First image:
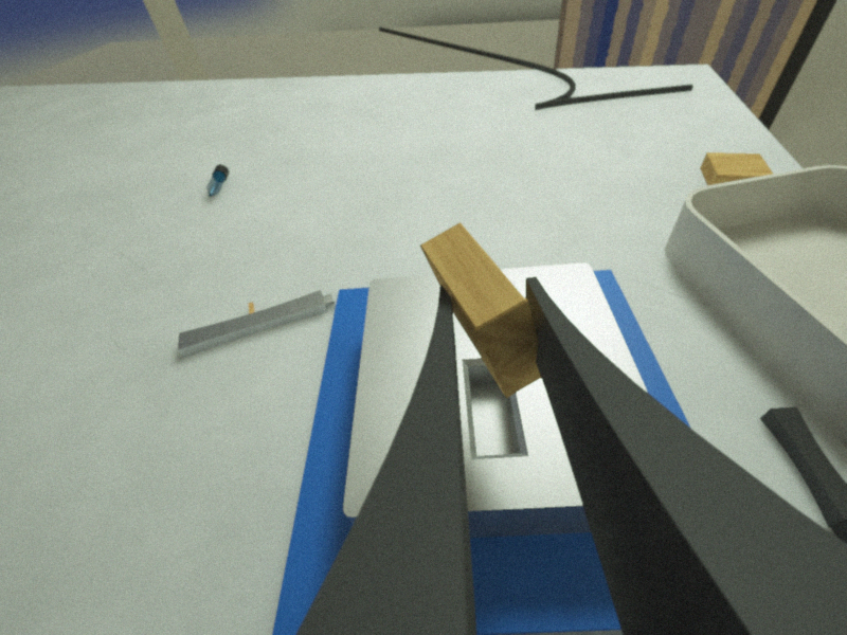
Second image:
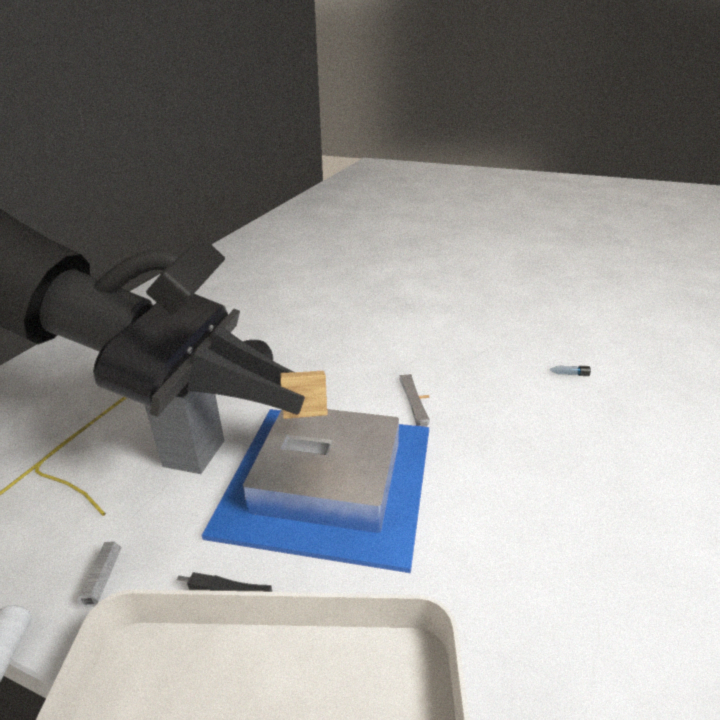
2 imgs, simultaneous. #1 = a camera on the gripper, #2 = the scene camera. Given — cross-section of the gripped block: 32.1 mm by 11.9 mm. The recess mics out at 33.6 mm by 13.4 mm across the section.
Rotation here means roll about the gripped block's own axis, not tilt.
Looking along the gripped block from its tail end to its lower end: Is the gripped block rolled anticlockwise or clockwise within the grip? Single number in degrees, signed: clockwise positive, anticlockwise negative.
-21

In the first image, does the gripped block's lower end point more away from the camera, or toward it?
away

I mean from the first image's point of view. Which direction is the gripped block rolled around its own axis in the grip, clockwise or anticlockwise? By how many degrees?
21° anticlockwise

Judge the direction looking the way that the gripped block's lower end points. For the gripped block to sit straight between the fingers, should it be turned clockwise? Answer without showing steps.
yes

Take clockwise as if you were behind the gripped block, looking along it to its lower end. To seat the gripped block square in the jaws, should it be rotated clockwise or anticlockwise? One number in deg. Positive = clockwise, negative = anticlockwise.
+21
